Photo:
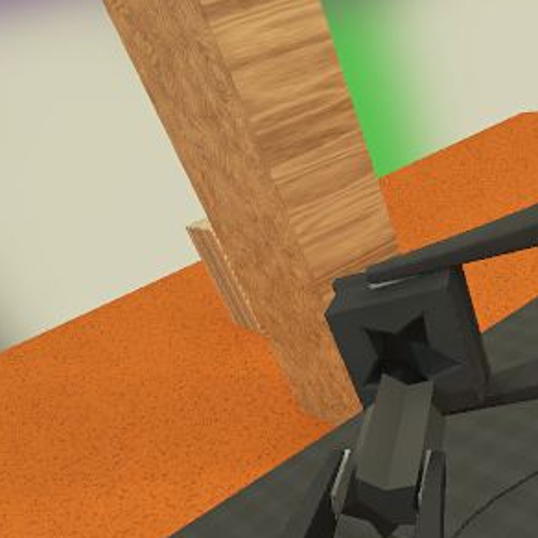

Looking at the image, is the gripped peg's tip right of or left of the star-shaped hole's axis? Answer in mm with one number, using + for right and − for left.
3.0
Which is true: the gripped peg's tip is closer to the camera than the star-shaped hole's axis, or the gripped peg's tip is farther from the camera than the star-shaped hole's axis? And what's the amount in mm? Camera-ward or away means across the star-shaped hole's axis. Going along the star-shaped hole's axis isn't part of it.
5.0 mm farther
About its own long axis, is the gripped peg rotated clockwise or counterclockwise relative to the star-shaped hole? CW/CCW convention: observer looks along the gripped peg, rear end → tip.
clockwise
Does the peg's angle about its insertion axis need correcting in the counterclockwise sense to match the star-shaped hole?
Yes.
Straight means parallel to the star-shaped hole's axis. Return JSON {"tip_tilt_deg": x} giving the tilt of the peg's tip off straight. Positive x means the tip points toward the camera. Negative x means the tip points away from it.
{"tip_tilt_deg": 10}
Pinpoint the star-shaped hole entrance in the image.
(406, 362)
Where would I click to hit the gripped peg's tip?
(407, 404)
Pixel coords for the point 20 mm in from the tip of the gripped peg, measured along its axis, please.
(396, 454)
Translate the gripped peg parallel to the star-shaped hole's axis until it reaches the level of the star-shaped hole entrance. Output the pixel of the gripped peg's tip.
(412, 380)
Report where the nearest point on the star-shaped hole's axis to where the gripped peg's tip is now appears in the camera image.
(400, 384)
